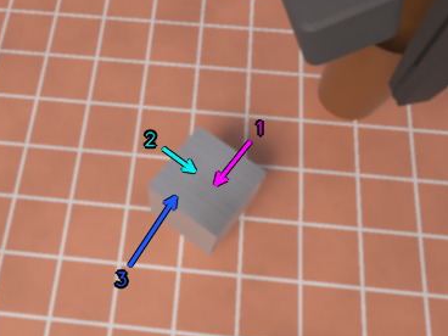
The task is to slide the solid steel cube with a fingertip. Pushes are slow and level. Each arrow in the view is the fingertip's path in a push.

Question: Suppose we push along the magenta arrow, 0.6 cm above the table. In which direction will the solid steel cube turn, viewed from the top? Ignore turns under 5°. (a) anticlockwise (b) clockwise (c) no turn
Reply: c

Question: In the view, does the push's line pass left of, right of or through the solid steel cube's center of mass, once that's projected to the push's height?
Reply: Through it

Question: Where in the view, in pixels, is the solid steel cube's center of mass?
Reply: (204, 193)

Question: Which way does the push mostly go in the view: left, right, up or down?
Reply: down

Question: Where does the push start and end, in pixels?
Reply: From (249, 142) to (216, 183)
